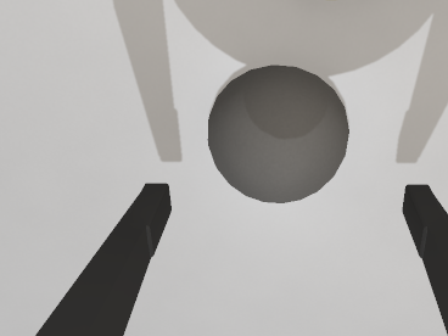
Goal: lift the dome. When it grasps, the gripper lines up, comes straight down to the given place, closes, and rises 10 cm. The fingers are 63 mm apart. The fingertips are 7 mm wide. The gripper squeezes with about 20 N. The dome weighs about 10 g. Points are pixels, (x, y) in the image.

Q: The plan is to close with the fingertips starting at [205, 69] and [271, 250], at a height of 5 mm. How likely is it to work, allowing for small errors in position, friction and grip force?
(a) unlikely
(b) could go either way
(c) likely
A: b
